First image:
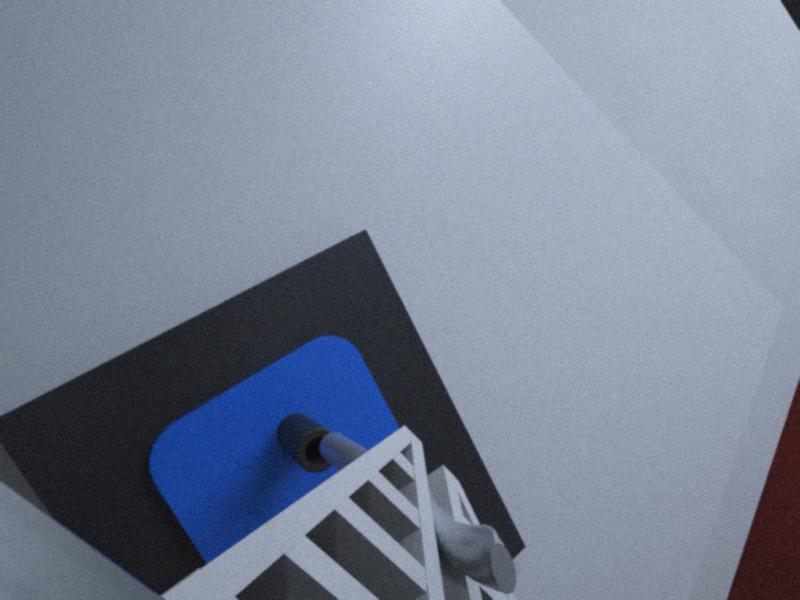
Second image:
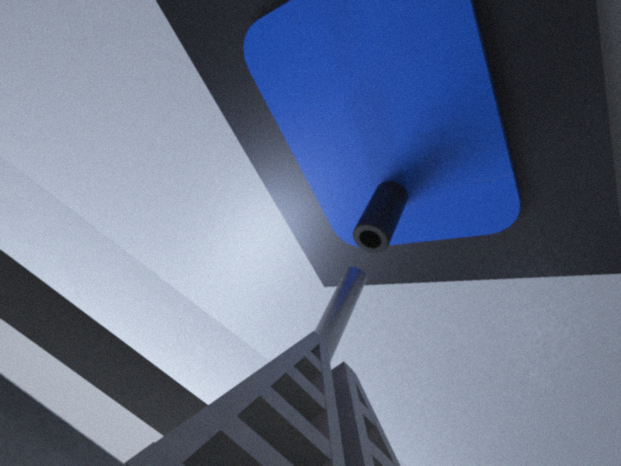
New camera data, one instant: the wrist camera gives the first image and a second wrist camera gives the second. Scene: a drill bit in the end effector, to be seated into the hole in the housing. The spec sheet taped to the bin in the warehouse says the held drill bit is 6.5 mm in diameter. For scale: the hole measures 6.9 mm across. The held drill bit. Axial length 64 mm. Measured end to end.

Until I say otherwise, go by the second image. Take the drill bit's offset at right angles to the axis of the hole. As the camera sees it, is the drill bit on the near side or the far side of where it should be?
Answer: the far side
